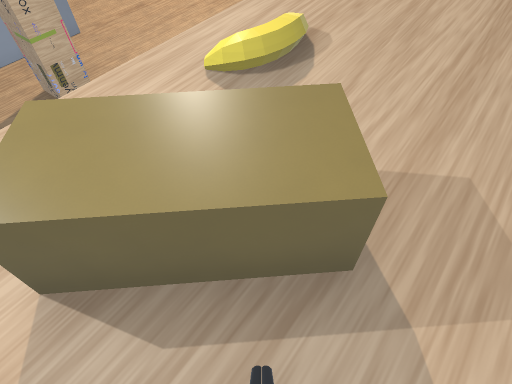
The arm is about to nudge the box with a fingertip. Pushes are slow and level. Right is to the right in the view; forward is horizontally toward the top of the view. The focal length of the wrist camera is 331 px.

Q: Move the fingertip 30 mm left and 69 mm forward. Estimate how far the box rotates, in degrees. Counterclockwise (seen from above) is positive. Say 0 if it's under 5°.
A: 0

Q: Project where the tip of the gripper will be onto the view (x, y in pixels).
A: (207, 232)

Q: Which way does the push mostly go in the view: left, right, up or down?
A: up
